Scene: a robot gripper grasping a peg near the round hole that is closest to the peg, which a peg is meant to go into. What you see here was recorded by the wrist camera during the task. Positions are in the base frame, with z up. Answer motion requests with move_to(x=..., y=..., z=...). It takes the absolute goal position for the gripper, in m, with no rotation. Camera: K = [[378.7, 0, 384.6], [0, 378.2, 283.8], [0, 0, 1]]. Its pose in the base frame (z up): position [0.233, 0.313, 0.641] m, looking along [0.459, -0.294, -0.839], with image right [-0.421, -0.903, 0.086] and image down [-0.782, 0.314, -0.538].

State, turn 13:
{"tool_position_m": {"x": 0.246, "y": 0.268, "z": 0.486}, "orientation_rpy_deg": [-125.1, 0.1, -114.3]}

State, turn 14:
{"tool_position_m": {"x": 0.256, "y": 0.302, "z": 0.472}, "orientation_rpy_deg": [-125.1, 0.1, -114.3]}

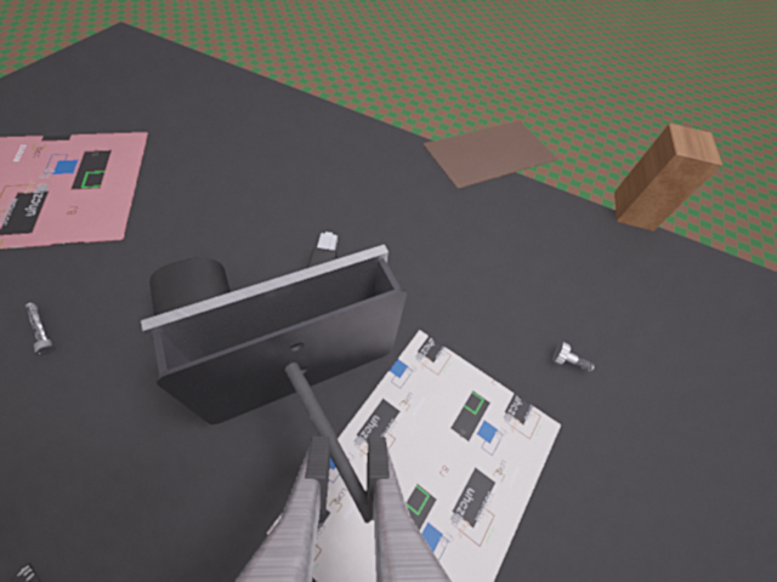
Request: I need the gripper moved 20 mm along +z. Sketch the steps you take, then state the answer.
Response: Now at {"x": 0.256, "y": 0.302, "z": 0.472}
Move by {"x": 0.000, "y": 0.000, "z": 0.020}
x: 0.256 + 0.000 = 0.256
y: 0.302 + 0.000 = 0.302
z: 0.472 + 0.020 = 0.492
So: move_to(x=0.256, y=0.302, z=0.492)
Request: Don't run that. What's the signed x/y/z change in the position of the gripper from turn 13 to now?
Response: {"x": 0.010, "y": 0.034, "z": -0.014}
